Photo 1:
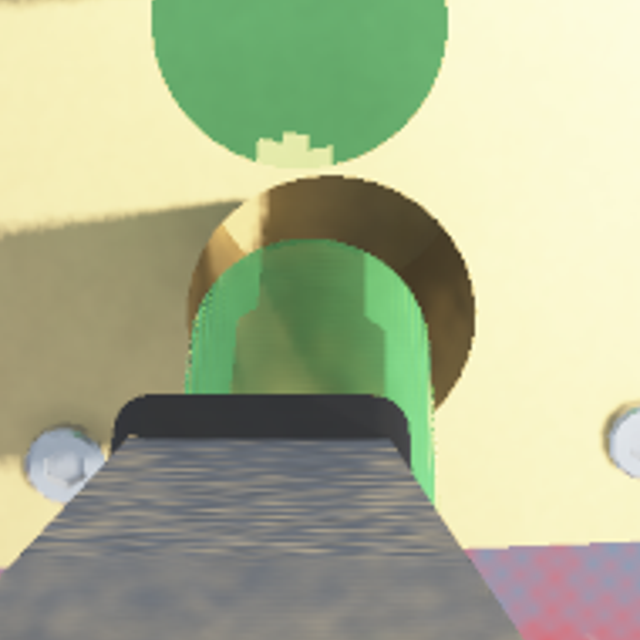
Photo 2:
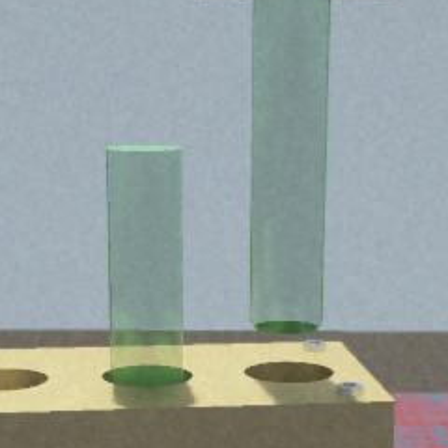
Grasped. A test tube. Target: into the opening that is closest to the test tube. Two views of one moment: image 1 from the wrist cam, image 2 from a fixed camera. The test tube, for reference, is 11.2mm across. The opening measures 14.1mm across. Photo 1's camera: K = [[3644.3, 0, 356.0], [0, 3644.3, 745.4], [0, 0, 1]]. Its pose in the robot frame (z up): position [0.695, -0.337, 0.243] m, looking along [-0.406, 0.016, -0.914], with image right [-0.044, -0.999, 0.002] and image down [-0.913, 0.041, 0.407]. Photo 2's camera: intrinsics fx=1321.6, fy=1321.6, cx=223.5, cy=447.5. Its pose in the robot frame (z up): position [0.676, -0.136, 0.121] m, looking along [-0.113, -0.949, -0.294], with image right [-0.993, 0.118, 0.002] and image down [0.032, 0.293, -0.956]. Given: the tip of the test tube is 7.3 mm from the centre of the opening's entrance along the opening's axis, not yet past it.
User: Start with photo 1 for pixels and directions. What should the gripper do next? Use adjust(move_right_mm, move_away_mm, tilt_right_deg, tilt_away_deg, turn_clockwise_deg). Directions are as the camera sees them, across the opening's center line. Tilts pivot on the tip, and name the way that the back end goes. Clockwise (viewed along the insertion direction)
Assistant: adjust(1.0, 0.7, 0, 0, 0)
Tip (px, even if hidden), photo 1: (309,348)
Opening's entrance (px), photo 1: (331,316)
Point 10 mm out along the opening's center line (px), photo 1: (330,381)
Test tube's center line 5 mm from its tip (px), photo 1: (308,382)
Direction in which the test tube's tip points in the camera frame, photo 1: [0.00, -0.41, 0.91]
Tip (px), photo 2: (285,327)
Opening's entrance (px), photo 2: (288,371)
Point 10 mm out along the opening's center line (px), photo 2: (290,308)
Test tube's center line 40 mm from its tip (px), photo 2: (290,56)
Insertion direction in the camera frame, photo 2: [0.00, 0.96, 0.29]
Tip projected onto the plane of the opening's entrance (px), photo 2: (285,373)
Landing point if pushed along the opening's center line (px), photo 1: (311,302)
